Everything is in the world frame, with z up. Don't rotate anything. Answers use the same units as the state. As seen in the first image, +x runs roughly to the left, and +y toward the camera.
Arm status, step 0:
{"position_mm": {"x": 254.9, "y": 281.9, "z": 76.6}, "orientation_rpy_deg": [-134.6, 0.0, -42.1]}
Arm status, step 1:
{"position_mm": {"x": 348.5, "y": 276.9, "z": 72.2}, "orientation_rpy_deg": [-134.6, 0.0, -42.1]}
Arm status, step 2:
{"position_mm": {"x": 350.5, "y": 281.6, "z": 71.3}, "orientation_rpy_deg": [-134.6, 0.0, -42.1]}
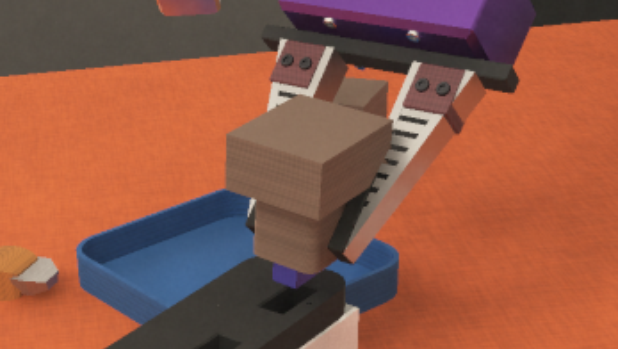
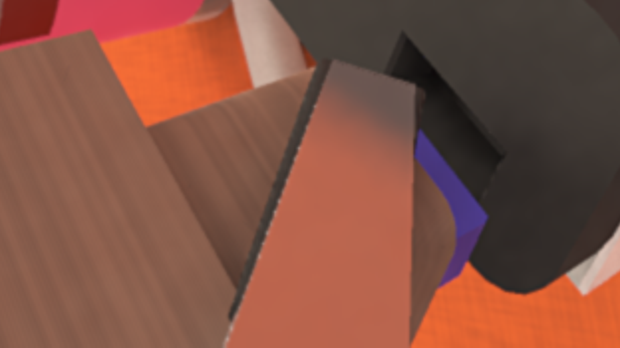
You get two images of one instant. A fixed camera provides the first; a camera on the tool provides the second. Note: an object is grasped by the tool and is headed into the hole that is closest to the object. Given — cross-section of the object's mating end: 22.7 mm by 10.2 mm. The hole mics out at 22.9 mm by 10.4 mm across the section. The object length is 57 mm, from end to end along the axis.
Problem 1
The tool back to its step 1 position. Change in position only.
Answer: {"x": -2.0, "y": -4.7, "z": 0.9}
